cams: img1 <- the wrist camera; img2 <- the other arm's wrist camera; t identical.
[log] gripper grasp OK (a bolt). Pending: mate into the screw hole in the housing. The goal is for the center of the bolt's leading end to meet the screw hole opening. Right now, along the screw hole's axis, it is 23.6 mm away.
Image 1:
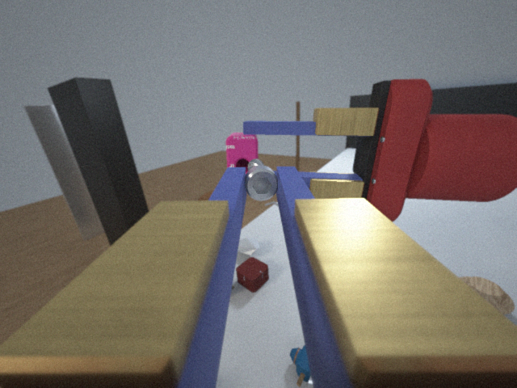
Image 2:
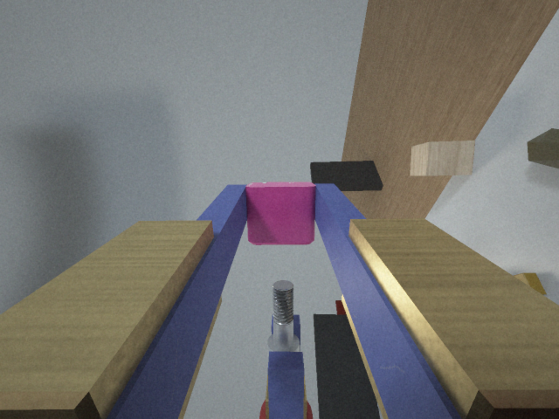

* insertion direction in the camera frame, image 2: [-0.01, -0.98, -0.21]
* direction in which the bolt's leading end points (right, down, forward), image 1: [-0.09, -0.36, 0.93]
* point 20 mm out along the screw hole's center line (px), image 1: (241, 172)
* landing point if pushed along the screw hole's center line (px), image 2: (282, 244)
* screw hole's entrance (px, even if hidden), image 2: (292, 238)
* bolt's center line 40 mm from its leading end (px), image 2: (283, 349)

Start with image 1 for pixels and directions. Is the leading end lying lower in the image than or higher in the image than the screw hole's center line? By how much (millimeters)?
higher, 5.9 mm
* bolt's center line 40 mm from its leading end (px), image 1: (261, 183)

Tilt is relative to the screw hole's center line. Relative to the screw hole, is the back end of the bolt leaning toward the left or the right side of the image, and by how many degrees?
Toward the right side, 4 degrees

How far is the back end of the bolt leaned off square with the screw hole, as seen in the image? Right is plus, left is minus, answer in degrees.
4°
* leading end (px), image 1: (255, 166)
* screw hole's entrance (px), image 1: (242, 166)

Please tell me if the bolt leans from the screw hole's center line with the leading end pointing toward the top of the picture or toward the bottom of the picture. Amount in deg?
0°
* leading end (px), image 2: (283, 284)
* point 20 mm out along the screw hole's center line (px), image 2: (292, 269)
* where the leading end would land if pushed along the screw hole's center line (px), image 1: (255, 159)
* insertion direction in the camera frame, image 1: [-0.02, -0.37, 0.93]

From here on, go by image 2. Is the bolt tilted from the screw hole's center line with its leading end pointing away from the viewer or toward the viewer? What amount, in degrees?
away, 4°
